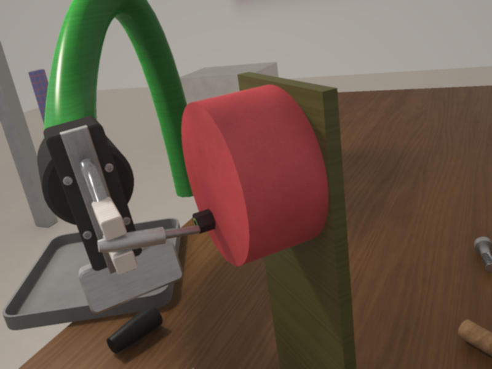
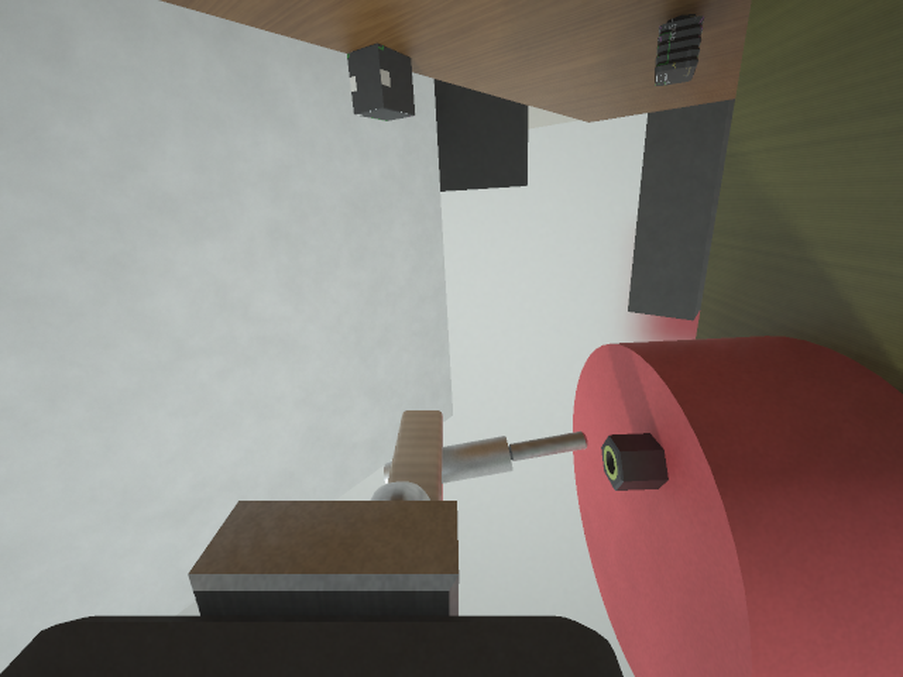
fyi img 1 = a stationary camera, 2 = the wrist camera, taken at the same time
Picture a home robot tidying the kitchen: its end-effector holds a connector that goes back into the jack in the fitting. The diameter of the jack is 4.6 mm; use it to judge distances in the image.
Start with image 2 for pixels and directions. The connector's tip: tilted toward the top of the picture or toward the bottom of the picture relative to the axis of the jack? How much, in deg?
7° up
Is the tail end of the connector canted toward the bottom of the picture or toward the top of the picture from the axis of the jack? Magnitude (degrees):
7° down
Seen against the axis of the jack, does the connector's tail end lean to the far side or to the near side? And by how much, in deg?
6° to the far side
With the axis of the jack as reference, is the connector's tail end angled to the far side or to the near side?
Far side
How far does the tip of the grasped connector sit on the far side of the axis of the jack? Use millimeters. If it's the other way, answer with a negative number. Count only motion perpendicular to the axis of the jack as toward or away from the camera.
9.4
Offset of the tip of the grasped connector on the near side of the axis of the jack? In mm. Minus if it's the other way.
-9.4
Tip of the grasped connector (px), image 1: [199, 229]
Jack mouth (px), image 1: [195, 224]
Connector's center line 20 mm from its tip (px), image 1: [159, 235]
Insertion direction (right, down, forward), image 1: [0.90, -0.28, 0.34]
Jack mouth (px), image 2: [610, 462]
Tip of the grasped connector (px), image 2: [585, 439]
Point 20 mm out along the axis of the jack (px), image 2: [512, 466]
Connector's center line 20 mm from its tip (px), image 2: [501, 454]
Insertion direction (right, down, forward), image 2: [1.00, -0.05, -0.02]
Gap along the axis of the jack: 1.4 mm
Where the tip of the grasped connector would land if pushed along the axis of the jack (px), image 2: [591, 439]
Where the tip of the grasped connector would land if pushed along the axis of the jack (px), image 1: [202, 228]
